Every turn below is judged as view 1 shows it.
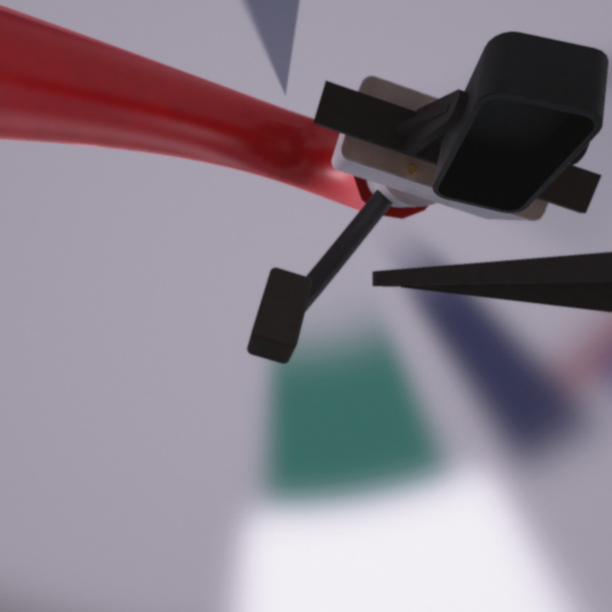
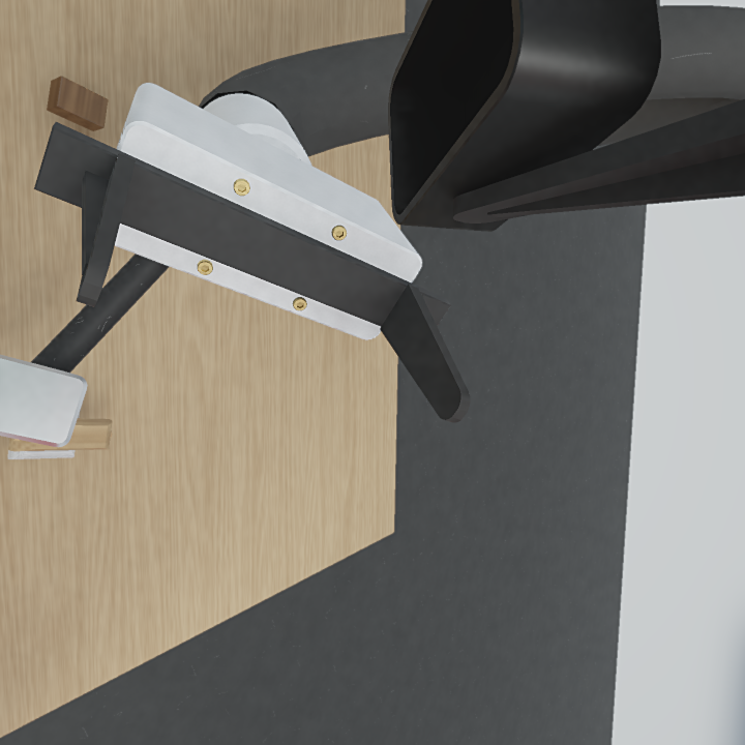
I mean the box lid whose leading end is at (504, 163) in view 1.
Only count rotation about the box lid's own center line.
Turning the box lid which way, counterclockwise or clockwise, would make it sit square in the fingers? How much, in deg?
clockwise, 8°
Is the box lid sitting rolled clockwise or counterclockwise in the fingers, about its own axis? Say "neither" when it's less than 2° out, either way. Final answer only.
counterclockwise
